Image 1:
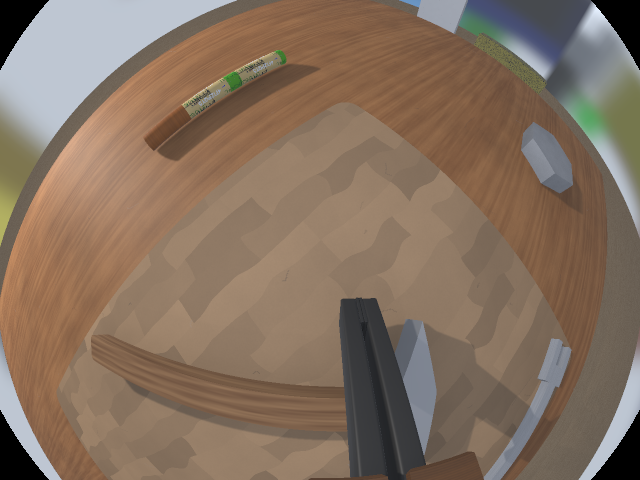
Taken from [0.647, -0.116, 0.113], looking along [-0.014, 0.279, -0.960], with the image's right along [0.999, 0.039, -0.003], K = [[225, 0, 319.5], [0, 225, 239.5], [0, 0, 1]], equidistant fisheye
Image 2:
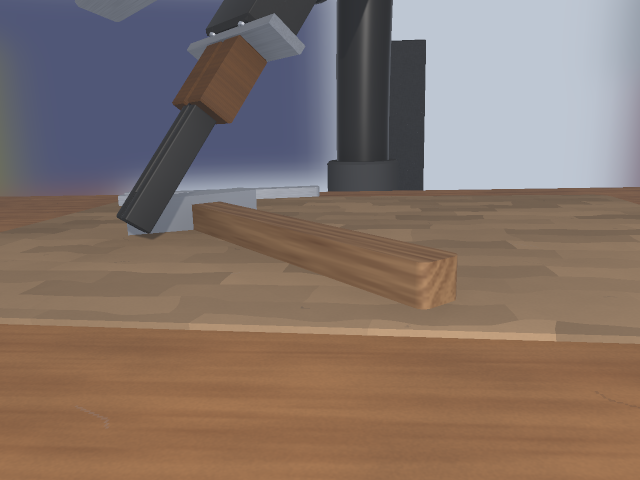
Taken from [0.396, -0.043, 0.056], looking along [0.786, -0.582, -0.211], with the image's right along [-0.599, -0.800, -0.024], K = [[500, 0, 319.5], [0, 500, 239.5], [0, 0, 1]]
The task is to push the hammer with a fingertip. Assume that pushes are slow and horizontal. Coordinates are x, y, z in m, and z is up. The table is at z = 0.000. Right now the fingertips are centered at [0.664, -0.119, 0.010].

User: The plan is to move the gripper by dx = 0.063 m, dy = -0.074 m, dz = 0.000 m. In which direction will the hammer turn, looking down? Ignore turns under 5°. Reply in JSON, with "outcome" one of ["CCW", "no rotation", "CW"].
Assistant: {"outcome": "CW"}

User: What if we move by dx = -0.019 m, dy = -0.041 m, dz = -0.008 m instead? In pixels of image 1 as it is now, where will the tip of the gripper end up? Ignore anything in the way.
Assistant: [312, 388]

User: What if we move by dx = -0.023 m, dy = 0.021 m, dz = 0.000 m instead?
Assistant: [308, 264]

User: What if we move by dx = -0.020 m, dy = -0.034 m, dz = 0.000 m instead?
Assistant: [309, 382]
